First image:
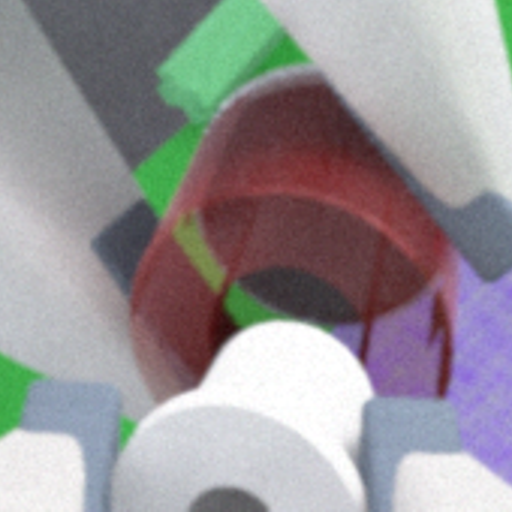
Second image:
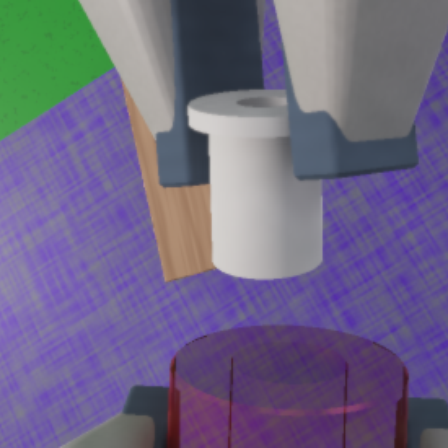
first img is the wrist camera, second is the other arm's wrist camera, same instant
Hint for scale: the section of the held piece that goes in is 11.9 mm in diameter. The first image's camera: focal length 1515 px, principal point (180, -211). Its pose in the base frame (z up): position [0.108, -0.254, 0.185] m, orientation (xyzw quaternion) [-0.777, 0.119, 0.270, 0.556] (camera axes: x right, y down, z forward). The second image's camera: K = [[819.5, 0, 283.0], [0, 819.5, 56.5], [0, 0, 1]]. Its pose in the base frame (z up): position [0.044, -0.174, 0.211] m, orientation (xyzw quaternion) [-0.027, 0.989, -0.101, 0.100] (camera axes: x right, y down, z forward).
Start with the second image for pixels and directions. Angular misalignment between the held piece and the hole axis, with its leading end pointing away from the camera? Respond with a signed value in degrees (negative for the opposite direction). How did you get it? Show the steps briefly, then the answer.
Leading end at (267, 257)
10 mm back along its center line: (266, 167)
If it were straight, that would be at (271, 165)
The difference has a component of 1.6 px nearer to the camera
At about 1.16 px/mm, that's 1.6 / 1.16 = 1.4 mm
Its back end leans asin(1.4 / 10) = 8° that way, so its leading end points further from the camera
Answer: 8
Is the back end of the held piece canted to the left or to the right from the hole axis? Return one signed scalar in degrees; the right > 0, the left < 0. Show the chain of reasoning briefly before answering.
Leading end at (267, 257)
10 mm back along its center line: (266, 167)
If it were straight, that would be at (271, 165)
The difference has a component of 4.8 px to the left
At about 9.27 px/mm, that's 4.8 / 9.27 = 0.5 mm
Its back end leans asin(0.5 / 10) = 3° that way, so its leading end points to the right
Answer: -3
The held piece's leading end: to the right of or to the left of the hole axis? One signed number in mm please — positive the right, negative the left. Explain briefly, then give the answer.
Leading end at (267, 257), hole at (289, 361)
Gap along the axis ≈ 11.2 mm
Pushed straight in, it lands at (264, 360)
Its miss has a component of 25.4 px to the left
Scale that way ≈ 9.22 px/mm
Offset = 25.4 / 9.22 = 2.8 mm
Answer: -2.8
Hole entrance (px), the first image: (286, 341)
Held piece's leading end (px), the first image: (290, 406)
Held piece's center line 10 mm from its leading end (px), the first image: (258, 476)
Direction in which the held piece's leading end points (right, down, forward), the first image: [0.27, -0.06, 0.96]
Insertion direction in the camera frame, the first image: [0.22, -0.20, 0.96]
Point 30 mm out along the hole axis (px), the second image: (299, 85)
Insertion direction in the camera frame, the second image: [-0.04, 1.00, -0.01]
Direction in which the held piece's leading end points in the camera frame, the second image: [0.02, 0.99, 0.13]
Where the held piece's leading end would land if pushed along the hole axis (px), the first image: (311, 321)
